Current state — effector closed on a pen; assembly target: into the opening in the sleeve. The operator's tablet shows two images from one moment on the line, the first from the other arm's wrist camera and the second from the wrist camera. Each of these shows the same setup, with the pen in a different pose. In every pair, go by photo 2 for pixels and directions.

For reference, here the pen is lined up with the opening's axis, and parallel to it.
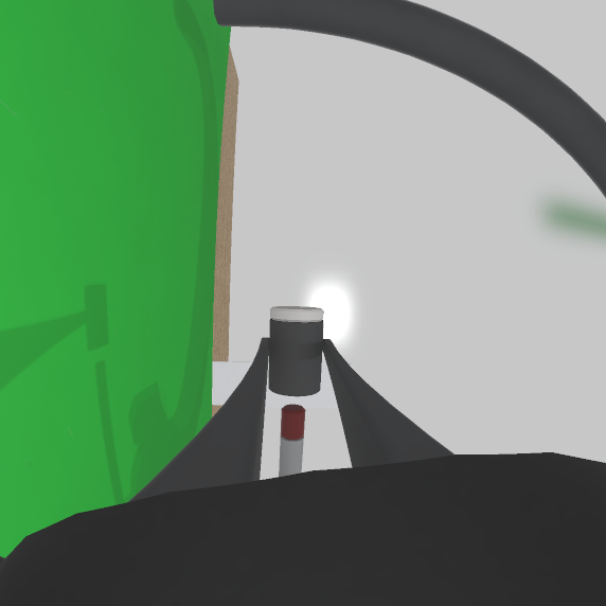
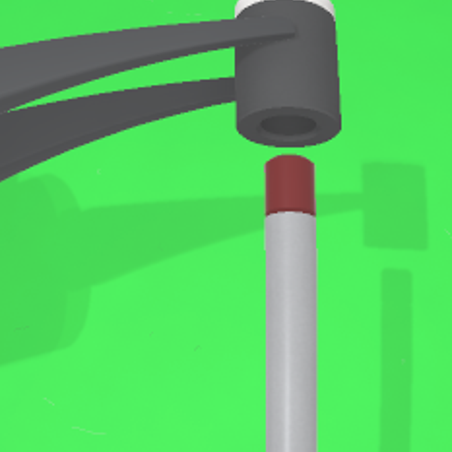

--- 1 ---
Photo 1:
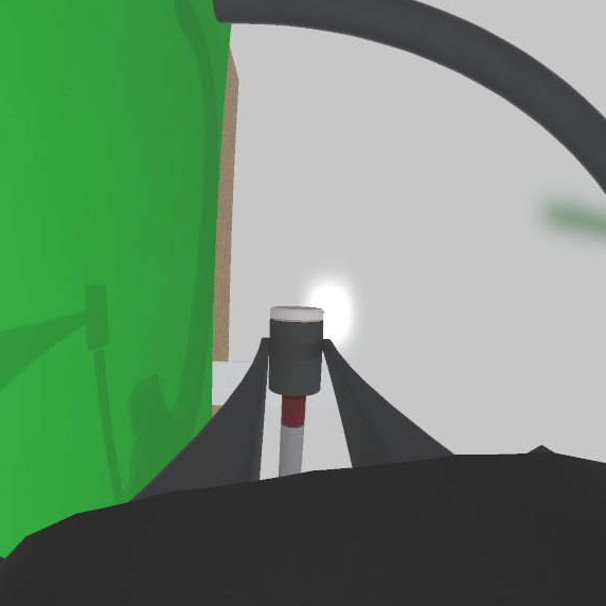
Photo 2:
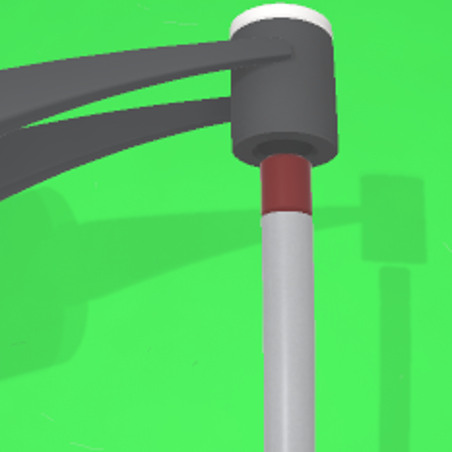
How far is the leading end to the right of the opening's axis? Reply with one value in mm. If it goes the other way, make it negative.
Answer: 0.0
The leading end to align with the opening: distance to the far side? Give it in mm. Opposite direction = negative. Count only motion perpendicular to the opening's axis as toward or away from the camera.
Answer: 0.0
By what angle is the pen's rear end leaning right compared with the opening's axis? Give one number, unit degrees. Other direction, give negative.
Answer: 0.3
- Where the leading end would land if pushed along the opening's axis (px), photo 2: (285, 152)

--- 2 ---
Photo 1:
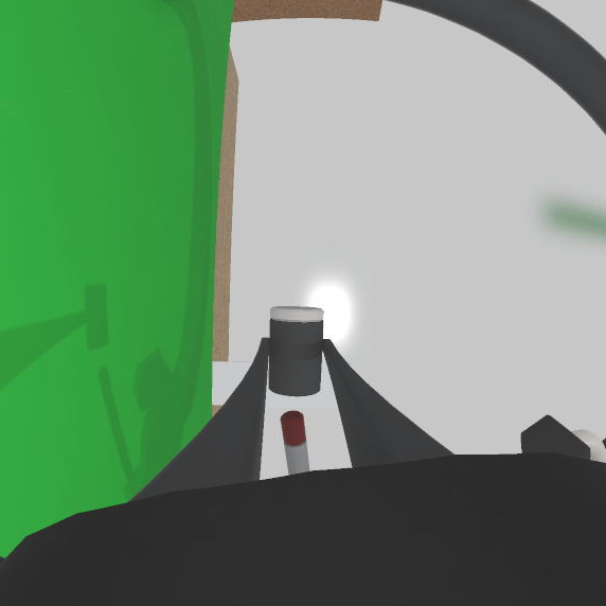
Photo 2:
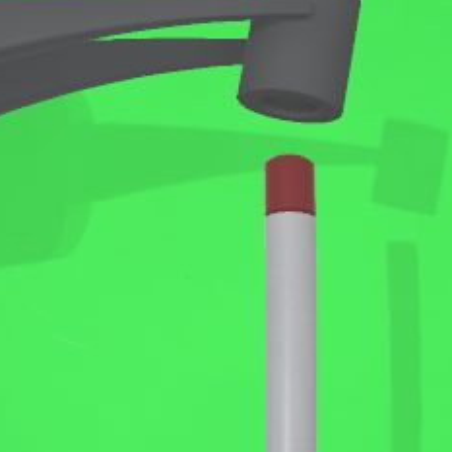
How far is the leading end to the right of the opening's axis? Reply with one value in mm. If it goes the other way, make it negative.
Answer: 1.8
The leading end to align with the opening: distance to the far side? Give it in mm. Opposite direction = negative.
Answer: -0.6
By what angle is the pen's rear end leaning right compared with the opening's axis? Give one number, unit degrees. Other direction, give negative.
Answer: 9.1
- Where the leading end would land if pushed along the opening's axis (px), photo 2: (298, 109)
